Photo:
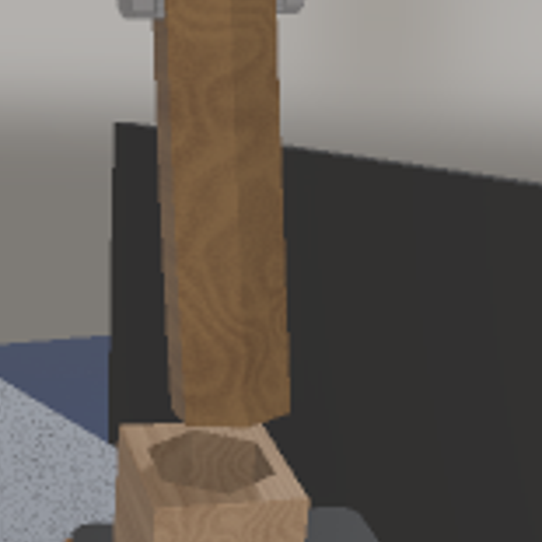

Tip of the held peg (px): (230, 410)
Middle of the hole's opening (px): (210, 460)
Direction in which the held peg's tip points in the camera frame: [0.02, 0.99, 0.14]
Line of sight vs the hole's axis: 61°
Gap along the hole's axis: 11 mm
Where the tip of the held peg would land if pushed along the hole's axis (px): (226, 454)
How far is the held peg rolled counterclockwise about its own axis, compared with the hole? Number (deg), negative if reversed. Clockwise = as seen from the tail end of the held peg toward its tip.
0
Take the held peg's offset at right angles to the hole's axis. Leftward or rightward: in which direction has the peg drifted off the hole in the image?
Rightward
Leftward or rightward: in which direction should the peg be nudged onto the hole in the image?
Leftward
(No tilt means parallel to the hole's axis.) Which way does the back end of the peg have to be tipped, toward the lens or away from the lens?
Toward the lens
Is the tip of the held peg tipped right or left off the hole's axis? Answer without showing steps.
Right
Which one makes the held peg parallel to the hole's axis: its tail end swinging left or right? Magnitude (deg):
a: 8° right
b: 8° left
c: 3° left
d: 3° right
a
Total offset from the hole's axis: 5 mm
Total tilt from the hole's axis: 12°
